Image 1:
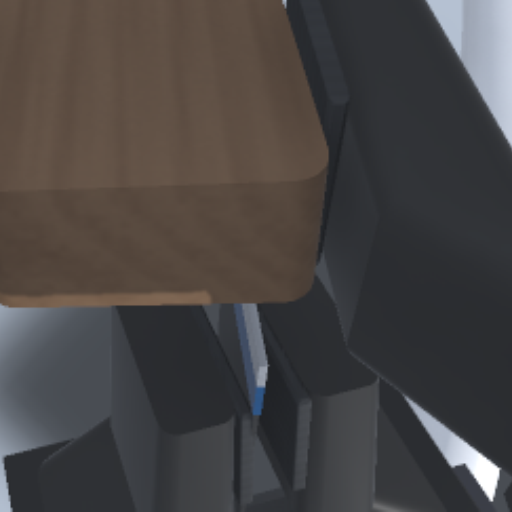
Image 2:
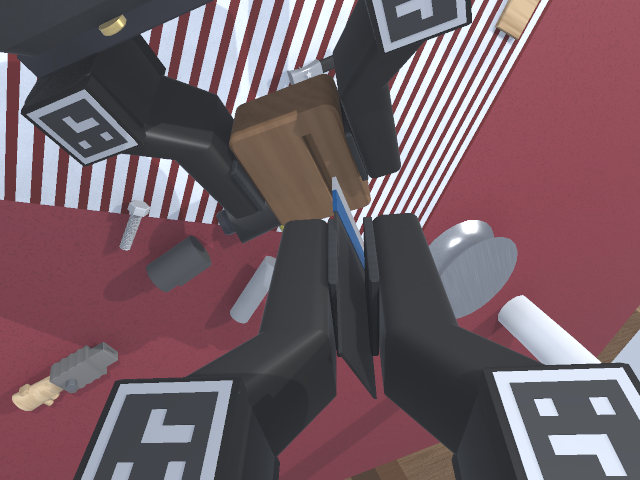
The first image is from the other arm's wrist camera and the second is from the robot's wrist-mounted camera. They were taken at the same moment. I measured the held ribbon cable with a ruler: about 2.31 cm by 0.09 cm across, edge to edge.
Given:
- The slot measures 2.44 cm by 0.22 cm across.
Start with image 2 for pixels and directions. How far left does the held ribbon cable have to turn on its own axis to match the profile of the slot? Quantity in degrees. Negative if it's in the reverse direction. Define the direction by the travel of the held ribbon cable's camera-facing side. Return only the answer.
1
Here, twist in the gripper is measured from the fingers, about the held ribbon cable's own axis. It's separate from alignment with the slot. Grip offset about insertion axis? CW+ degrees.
-14°
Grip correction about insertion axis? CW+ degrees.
+14°
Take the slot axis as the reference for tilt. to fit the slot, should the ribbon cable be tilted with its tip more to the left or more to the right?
left
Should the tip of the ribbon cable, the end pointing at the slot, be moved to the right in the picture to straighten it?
No
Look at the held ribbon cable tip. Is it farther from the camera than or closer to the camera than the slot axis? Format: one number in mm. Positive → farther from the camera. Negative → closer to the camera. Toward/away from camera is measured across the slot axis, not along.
-2
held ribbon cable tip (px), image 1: [245, 272]
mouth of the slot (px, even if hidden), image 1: [190, 157]
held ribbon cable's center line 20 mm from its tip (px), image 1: [235, 365]
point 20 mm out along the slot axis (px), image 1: [191, 276]
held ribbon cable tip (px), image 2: [348, 211]
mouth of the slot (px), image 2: [323, 171]
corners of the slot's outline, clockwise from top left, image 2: [302, 137], [310, 134], [340, 200], [334, 202]
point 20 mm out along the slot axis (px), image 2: [325, 225]
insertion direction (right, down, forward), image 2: [-0.03, -0.76, 0.65]
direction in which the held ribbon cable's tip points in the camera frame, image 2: [0.00, -0.77, 0.63]
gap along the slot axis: 19 mm
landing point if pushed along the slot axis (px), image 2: [343, 162]
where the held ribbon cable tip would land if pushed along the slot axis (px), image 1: [251, 159]
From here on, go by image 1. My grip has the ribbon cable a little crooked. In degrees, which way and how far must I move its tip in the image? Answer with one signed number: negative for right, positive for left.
2°
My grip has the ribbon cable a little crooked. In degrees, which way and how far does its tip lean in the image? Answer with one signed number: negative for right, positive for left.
-2°
